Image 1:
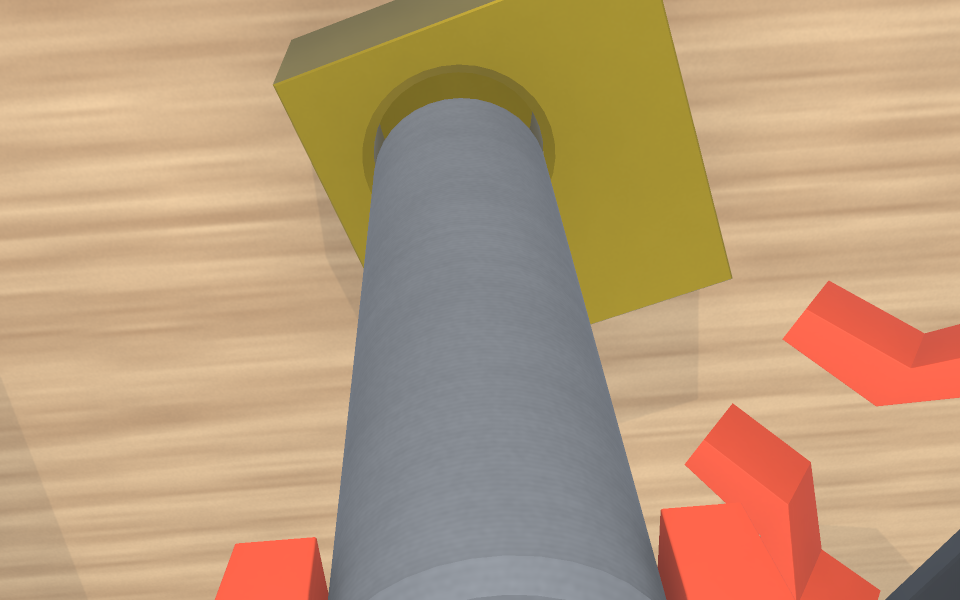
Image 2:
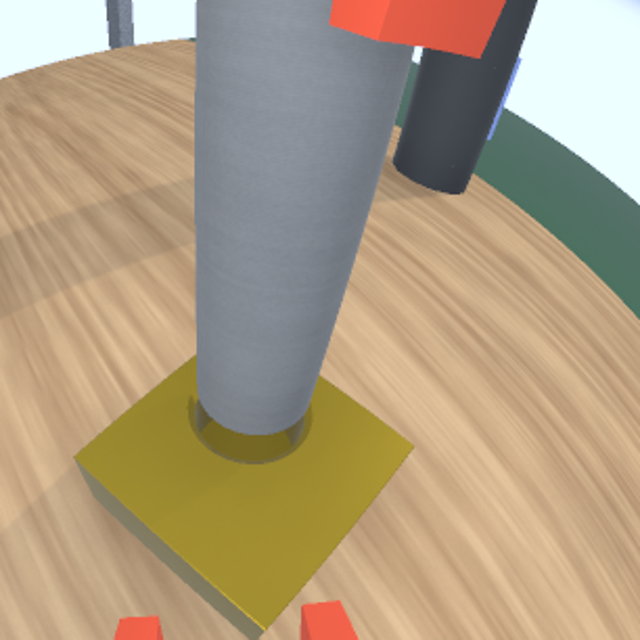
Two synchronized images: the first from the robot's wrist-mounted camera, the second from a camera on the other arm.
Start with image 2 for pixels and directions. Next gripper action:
It's lined up and straight, so push it straight in.
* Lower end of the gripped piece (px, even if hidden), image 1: (460, 176)
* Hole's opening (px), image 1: (459, 159)
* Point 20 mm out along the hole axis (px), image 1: (463, 207)
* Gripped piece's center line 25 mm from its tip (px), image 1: (465, 243)
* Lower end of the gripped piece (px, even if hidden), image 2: (253, 391)
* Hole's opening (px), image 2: (250, 408)
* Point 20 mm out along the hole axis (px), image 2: (257, 363)
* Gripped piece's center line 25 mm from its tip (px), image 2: (263, 325)
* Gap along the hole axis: 8.2 mm
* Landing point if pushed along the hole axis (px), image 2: (251, 408)
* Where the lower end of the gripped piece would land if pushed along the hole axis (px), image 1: (459, 158)
